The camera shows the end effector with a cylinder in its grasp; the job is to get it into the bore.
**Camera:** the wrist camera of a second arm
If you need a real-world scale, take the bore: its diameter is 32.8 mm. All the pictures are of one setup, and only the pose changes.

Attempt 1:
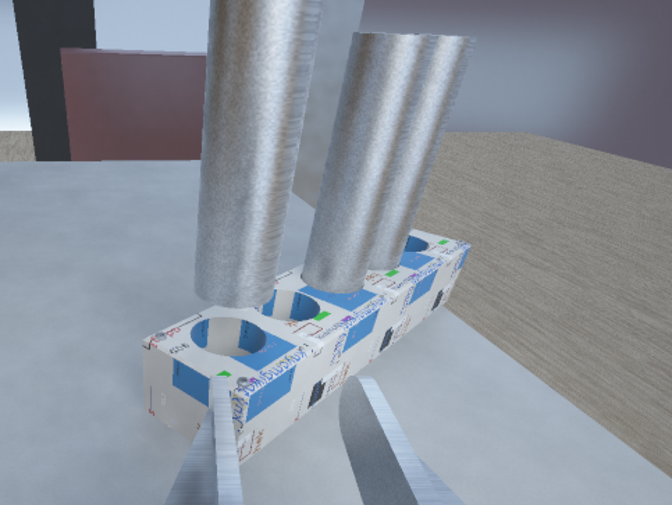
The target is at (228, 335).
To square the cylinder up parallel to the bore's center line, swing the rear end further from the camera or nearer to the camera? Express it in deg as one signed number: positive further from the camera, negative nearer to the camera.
0
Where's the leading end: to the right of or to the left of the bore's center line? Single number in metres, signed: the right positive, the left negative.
-0.0001
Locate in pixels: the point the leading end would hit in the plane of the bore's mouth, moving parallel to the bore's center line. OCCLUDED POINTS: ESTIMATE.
(228, 335)

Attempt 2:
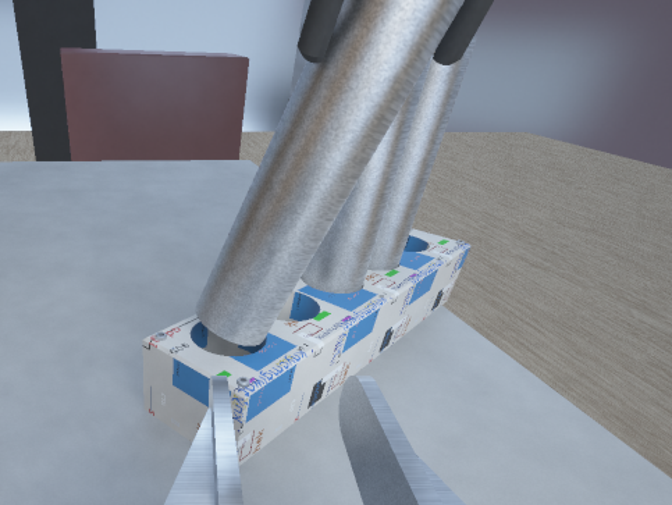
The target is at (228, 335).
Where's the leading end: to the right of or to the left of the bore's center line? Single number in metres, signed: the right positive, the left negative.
0.0001
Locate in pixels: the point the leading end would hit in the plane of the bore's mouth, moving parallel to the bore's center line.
(228, 335)

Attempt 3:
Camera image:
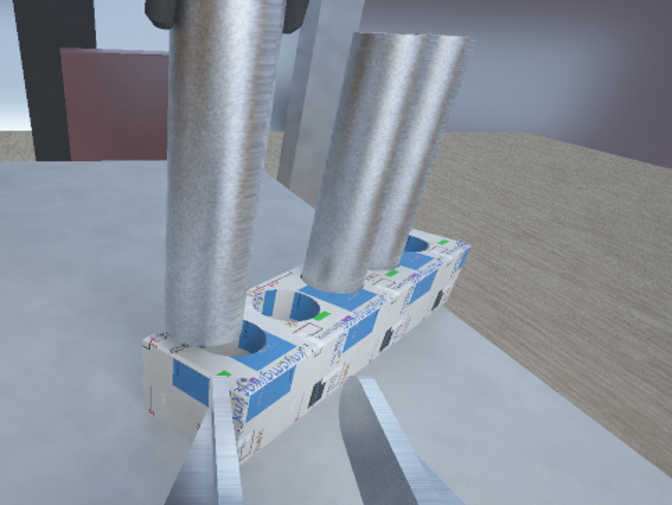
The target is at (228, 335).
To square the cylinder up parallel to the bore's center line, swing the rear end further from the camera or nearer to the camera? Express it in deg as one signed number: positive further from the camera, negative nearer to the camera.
0
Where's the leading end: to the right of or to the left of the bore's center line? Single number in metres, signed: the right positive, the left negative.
-0.0109
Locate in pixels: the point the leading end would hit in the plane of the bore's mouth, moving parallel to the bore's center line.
(201, 340)

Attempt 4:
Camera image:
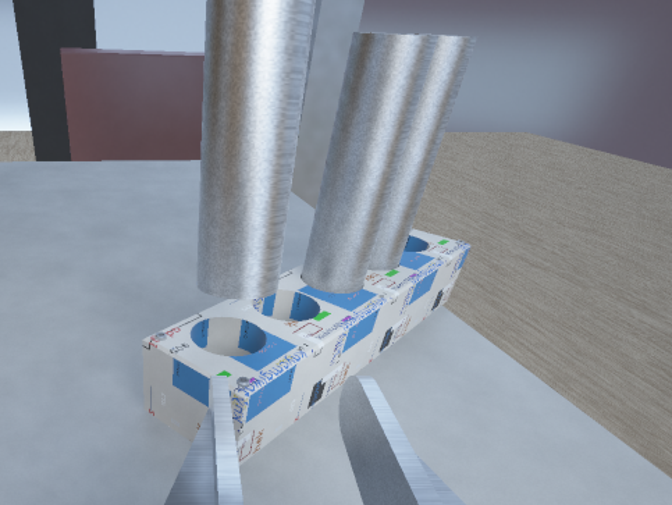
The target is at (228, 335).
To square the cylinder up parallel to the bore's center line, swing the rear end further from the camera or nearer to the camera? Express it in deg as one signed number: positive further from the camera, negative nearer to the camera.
-7
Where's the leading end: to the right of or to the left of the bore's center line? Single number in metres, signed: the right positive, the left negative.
0.0011
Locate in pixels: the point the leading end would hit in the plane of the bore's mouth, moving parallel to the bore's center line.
(230, 338)

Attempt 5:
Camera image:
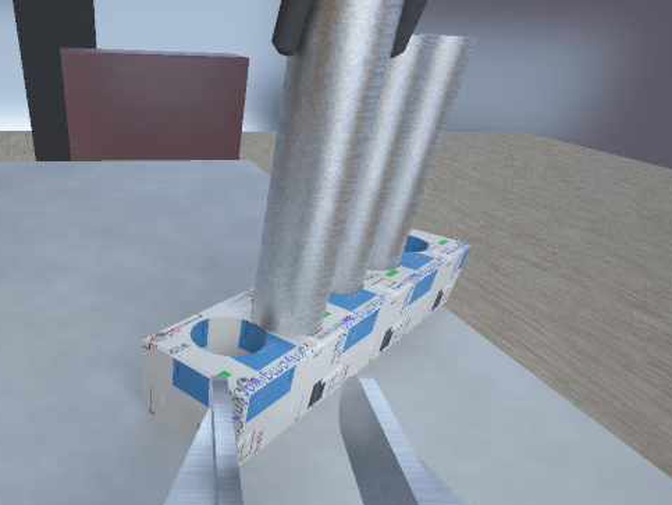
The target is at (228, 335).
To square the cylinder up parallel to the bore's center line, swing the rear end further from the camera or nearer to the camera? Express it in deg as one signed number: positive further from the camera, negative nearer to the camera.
0
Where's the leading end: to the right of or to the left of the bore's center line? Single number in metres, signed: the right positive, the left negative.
0.0237
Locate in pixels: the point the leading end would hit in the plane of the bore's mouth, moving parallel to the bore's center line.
(285, 321)

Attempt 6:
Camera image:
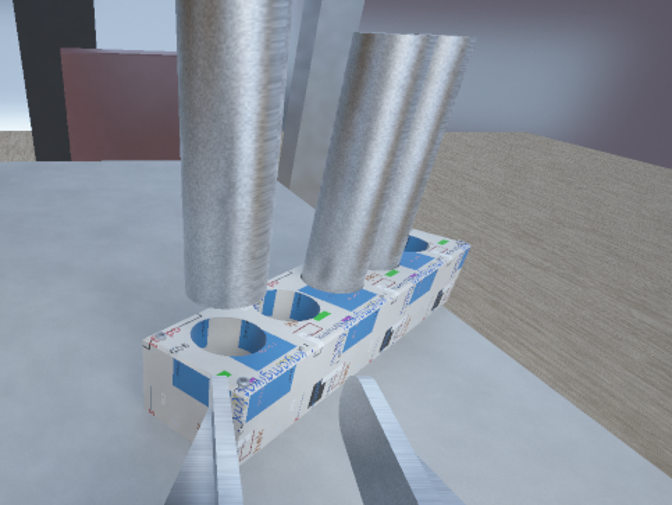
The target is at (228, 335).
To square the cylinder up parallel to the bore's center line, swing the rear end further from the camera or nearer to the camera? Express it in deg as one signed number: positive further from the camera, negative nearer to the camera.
2
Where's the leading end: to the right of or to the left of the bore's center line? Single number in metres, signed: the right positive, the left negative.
-0.0032
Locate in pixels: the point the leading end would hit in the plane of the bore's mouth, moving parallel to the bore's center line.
(220, 340)

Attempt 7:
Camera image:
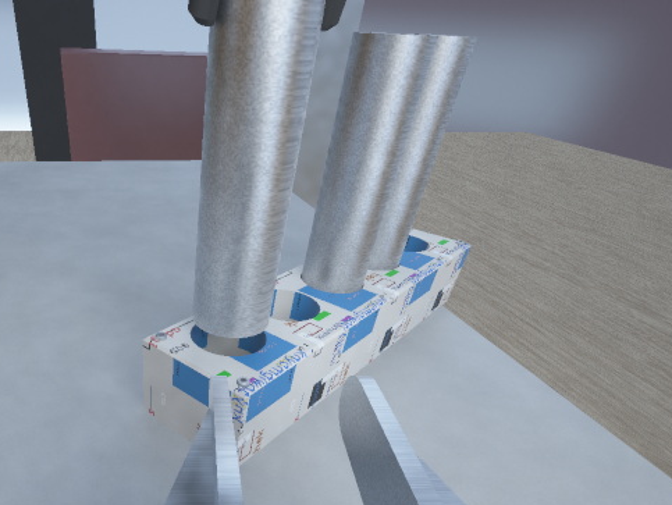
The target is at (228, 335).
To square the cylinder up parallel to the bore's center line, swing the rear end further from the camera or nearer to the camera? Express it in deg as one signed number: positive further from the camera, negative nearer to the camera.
0
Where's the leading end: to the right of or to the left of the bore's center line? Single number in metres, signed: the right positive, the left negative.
0.0000
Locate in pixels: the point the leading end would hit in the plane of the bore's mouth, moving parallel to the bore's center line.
(228, 335)

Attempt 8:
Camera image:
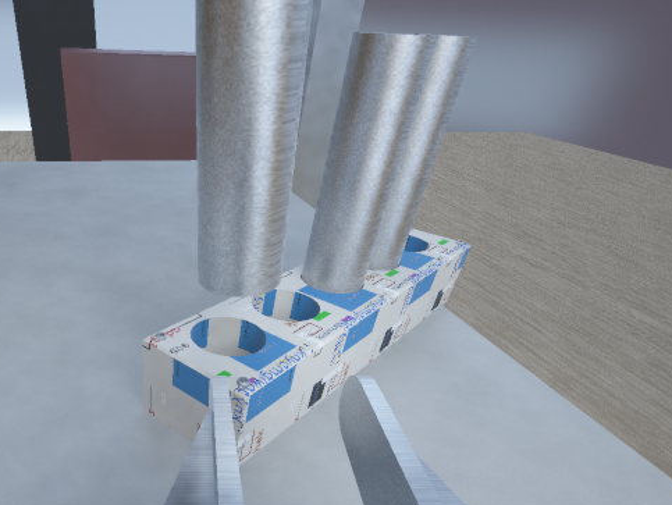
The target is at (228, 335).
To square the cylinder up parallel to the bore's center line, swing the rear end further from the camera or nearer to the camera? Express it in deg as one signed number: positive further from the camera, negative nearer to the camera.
2
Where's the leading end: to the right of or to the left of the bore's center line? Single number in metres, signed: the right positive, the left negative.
0.0015
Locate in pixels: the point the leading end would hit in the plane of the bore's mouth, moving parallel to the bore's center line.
(231, 339)
